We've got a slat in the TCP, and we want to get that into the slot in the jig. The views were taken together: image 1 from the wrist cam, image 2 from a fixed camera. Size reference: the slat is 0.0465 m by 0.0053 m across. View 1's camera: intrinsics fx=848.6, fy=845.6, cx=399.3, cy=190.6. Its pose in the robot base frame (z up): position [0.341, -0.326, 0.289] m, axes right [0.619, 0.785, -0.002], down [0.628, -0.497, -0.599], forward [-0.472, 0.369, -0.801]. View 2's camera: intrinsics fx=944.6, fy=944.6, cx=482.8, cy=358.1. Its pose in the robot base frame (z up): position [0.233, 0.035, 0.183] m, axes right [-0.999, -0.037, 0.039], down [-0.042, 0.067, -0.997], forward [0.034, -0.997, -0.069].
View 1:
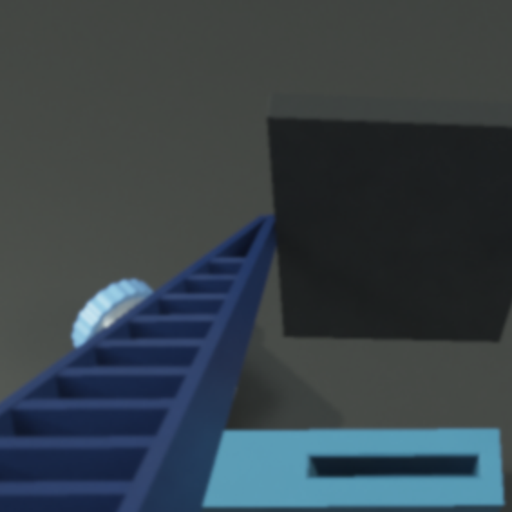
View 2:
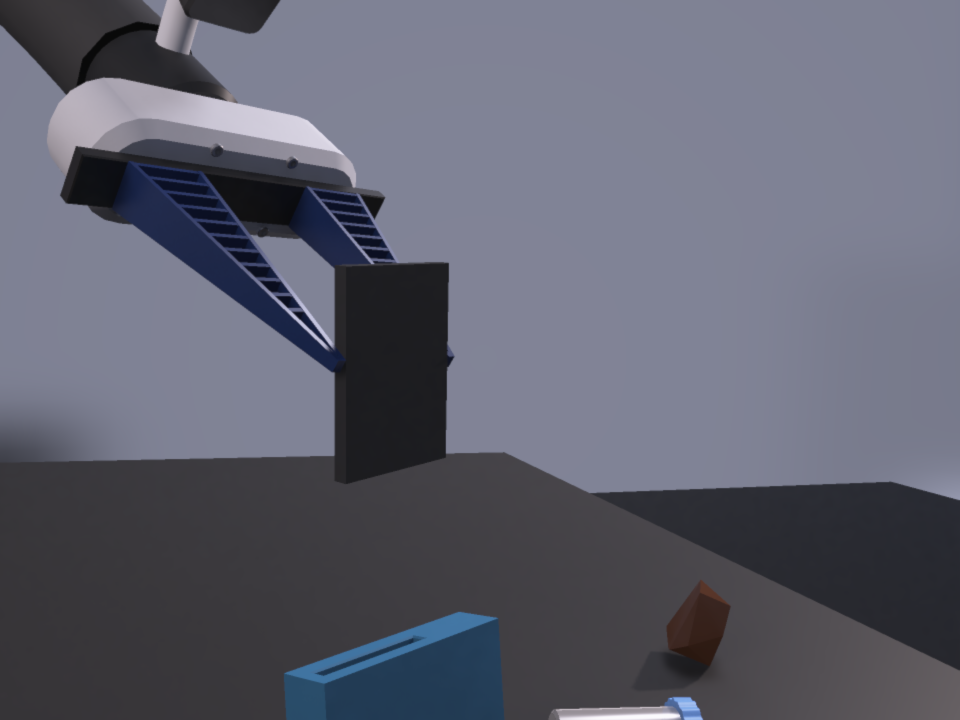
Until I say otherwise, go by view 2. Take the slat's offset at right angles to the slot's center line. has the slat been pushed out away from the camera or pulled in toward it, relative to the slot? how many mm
pulled in toward the camera, 11.6 mm
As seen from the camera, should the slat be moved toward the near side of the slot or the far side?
far
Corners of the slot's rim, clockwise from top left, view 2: (312, 672), (413, 635), (424, 638), (323, 674)
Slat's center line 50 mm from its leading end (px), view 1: (410, 183)
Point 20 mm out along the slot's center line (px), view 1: (393, 449)
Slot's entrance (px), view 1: (394, 465)
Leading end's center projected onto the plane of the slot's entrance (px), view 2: (404, 661)
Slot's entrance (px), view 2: (371, 654)
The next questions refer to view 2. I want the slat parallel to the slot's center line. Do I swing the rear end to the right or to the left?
Left
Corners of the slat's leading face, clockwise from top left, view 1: (285, 316), (497, 321), (499, 342), (283, 337)
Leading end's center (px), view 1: (392, 329)
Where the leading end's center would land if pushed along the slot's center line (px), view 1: (394, 407)
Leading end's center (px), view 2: (393, 469)
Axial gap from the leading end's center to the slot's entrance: 63.8 mm
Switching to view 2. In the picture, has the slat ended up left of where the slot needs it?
No
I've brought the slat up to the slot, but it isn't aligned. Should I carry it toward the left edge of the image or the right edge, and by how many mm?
The left edge, 10.9 mm
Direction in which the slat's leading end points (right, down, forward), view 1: [-0.07, 0.63, 0.78]
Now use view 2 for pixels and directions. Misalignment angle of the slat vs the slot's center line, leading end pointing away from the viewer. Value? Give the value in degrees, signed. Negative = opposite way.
10
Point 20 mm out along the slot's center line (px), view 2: (367, 595)
